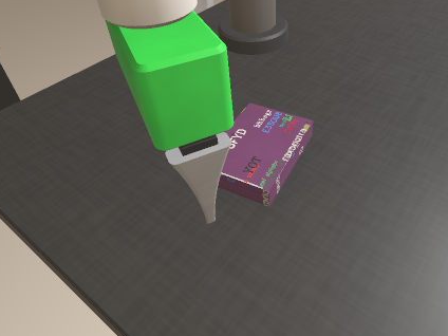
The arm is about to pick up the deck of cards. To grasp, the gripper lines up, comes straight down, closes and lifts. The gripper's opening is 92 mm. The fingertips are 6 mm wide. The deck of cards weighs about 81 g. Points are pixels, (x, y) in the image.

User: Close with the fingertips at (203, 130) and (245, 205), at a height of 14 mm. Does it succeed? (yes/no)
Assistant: no
